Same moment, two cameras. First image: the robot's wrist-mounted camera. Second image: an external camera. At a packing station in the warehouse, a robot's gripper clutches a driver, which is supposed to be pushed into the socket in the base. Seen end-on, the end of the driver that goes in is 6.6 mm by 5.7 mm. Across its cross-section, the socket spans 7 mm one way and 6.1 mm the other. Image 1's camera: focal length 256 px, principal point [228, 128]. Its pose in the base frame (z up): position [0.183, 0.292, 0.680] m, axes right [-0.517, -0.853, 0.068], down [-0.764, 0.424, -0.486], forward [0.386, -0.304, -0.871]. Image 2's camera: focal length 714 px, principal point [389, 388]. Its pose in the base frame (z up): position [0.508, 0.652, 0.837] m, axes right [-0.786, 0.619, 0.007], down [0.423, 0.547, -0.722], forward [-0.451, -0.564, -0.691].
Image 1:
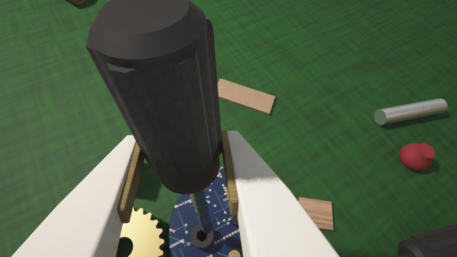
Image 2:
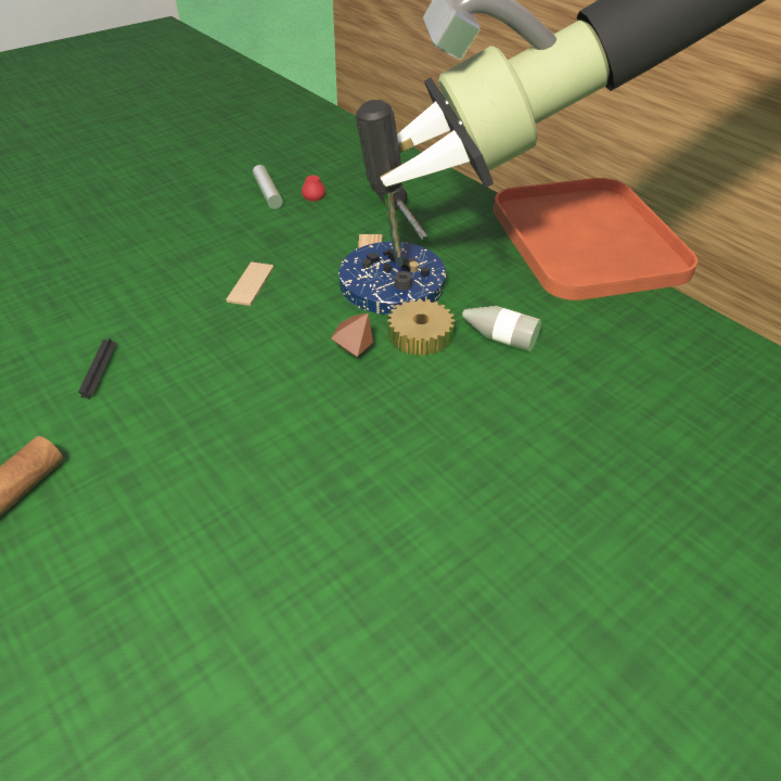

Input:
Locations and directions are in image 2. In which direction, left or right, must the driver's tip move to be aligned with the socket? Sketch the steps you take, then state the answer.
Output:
Tip at [399, 264], socket at [403, 276]
Gap along the axis ≈ 9.4 mm
Pushed straight in, it lands at [399, 274]
Its miss has a component of 4.1 px left
Scale that way ≈ 1.24 px/mm
Offset = 4.1 / 1.24 = 3.3 mm
Answer: right
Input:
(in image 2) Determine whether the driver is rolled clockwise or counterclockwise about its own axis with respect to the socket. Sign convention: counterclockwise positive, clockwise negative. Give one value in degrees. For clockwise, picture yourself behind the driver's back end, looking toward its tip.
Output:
-22
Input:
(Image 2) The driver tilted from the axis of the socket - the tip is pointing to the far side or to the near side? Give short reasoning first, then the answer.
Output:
Tip at [399, 264]
50 mm back along its center line: [390, 212]
If it were straight, that would be at [400, 208]
The difference has a component of 3.9 px to the near side
At about 0.68 px/mm, that's 3.9 / 0.68 = 5.7 mm
Its back end leans asin(5.7 / 50) = 7° that way, so its tip points to the far side
Answer: far side
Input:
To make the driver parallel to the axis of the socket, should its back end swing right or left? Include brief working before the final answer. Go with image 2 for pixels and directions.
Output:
Tip at [399, 264]
50 mm back along its center line: [390, 212]
If it were straight, that would be at [400, 208]
The difference has a component of 9.5 px left
At about 1.34 px/mm, that's 9.5 / 1.34 = 7.1 mm
Its back end leans asin(7.1 / 50) = 8° that way, so its tip points right
Answer: right
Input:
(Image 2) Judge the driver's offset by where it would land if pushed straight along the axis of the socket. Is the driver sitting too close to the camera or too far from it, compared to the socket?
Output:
Too far
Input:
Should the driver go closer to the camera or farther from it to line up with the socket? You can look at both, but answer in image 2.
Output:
Closer
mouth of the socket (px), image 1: [202, 235]
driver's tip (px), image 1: [207, 228]
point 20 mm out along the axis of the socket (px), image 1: [201, 231]
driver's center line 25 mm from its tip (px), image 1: [203, 213]
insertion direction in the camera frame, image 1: [-0.07, 0.49, 0.87]
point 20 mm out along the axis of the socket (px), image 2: [403, 254]
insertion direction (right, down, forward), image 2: [-0.01, 0.72, 0.69]
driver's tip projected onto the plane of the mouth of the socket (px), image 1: [207, 230]
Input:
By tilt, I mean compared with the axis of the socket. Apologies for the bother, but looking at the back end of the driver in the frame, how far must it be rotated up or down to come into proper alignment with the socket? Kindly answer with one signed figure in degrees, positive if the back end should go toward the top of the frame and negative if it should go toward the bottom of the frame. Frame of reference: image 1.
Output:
-9°
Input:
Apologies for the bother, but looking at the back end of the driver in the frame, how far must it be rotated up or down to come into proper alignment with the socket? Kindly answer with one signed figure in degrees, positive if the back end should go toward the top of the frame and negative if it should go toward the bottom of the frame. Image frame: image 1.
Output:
-9°
